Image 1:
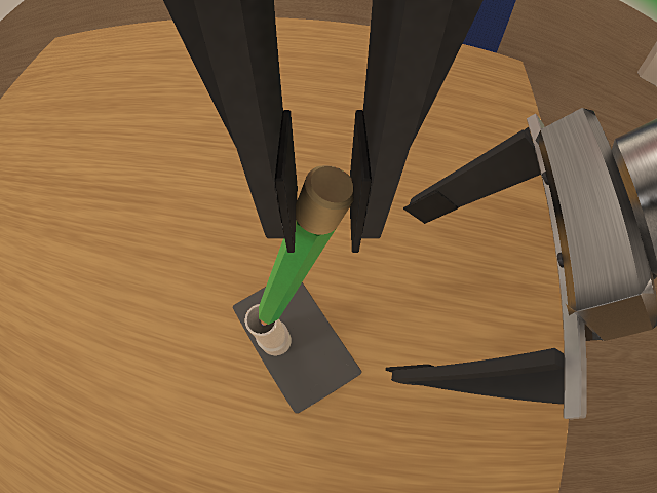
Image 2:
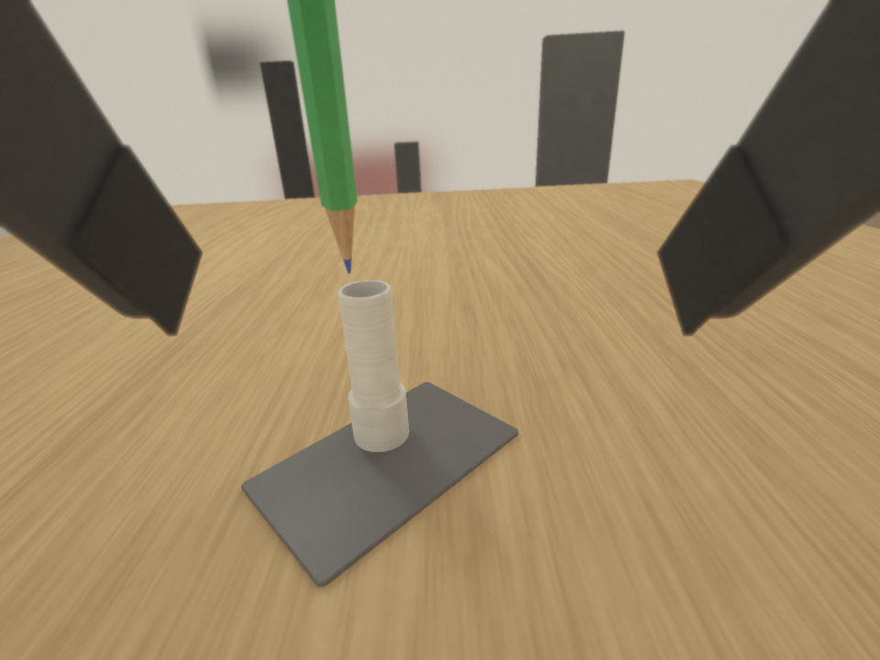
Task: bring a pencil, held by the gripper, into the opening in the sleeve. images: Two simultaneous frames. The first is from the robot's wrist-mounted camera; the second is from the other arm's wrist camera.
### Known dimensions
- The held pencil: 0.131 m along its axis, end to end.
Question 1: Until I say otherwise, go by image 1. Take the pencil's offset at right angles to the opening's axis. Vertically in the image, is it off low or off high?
Low
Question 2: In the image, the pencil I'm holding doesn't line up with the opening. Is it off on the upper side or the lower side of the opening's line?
lower
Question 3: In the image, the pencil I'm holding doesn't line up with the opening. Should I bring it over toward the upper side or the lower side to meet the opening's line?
upper
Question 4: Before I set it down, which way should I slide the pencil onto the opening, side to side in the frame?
Left
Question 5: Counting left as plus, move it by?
2.5 mm
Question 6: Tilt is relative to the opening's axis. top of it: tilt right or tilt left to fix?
left
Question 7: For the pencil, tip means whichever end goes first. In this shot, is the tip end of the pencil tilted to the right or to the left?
It's tilted to the left.
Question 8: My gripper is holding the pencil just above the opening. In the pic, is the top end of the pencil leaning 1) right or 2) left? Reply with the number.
1
